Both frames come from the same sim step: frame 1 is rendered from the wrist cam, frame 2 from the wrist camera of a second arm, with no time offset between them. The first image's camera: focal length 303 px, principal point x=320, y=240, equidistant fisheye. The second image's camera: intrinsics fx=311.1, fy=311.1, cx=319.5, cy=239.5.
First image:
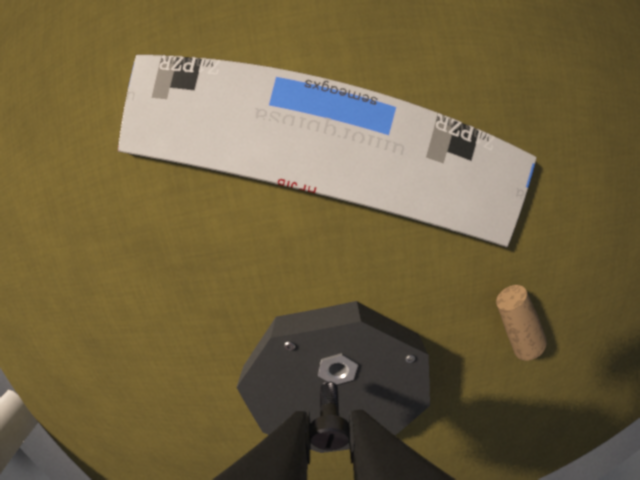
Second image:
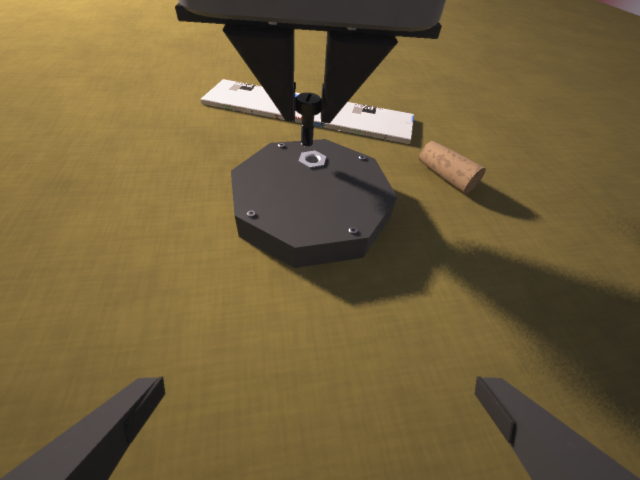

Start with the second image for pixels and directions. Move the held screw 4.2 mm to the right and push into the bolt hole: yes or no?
Yes. It's already straight, so go ahead.
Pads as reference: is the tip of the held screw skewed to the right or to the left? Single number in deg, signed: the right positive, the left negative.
0
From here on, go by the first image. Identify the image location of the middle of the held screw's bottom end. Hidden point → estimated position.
x=329, y=387
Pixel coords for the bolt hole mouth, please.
x=337, y=370
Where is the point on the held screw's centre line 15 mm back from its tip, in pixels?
x=329, y=412
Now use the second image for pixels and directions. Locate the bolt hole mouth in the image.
x=312, y=158
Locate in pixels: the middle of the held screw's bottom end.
x=306, y=143
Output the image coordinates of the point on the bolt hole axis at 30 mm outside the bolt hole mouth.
x=315, y=115
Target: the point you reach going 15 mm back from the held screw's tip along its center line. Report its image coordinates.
x=307, y=121
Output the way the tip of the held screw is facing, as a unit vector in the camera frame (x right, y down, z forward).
[-0.07, 0.65, 0.75]
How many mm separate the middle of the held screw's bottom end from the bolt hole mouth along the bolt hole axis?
11.0 mm
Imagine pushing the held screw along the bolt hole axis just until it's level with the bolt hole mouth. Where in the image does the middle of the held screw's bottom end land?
x=306, y=158
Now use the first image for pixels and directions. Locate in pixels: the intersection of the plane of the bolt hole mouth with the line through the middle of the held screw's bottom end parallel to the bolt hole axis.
x=328, y=370
